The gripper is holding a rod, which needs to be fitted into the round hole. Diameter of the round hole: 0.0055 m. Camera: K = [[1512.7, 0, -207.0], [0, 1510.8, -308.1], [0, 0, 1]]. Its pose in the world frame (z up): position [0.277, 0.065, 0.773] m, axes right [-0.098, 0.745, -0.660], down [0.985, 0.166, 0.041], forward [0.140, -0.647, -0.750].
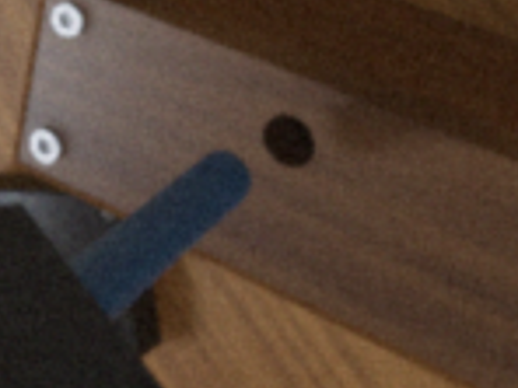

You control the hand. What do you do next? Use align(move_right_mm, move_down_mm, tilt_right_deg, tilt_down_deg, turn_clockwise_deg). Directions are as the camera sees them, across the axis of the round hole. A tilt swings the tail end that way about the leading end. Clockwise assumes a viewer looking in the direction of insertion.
align(1.9, -1.1, -8, 2, 0)
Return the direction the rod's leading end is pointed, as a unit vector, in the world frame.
[0.06, -0.12, -0.99]
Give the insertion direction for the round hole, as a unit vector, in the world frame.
[0.00, 0.00, -1.00]
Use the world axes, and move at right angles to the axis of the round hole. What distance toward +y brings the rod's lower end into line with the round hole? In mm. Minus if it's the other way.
+2
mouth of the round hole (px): [288, 141]
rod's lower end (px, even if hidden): [226, 175]
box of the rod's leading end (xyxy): [207, 155, 246, 195]
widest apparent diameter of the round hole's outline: 59 px
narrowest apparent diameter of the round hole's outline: 47 px
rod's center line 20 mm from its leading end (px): [153, 237]
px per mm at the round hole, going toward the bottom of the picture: 9.7
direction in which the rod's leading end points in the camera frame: [0.56, 0.00, 0.83]
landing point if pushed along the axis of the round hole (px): [270, 147]
